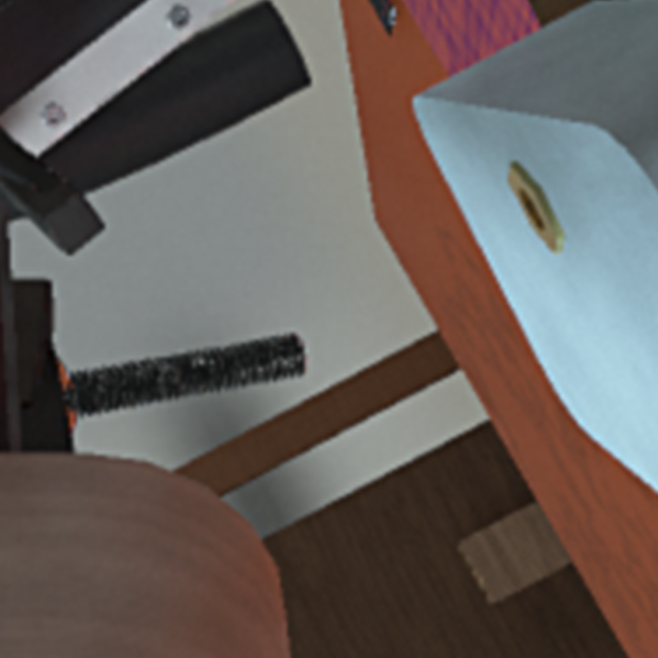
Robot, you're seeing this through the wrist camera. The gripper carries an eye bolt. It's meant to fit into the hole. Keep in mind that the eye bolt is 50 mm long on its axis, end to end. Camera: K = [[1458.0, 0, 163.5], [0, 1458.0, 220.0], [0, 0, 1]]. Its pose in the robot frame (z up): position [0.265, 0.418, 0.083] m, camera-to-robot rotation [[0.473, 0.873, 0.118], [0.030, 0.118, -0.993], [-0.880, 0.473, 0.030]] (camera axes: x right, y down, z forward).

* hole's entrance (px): (531, 209)
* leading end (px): (298, 354)
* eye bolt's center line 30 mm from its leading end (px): (73, 395)
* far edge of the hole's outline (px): (527, 212)
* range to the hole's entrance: 19.9 cm
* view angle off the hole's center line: 79°
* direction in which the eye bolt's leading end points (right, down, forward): [0.95, -0.14, 0.29]

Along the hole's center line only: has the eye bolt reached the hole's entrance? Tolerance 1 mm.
no
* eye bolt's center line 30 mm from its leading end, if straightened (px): (93, 463)
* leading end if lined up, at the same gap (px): (289, 338)
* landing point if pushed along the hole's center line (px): (549, 221)

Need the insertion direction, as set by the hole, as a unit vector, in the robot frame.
[0.00, 0.00, -1.00]

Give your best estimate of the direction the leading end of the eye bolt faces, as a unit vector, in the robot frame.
[0.36, -0.27, -0.89]

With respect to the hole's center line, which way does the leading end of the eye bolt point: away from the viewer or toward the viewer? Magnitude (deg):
away, 21°

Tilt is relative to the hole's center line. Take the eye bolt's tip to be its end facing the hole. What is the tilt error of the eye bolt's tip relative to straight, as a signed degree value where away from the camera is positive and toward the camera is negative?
+21°

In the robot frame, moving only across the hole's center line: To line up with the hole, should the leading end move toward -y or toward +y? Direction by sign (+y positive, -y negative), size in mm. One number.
-7

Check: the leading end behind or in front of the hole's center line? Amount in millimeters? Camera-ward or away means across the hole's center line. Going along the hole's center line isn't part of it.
Can't tell exactly from this view: probably between 14 mm in front and 4 mm in front. A closer look or another angle would help.

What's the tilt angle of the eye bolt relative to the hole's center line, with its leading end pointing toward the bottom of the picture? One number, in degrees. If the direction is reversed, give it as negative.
17

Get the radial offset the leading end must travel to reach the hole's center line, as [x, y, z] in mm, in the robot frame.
[-0.8, -6.7, 0.0]
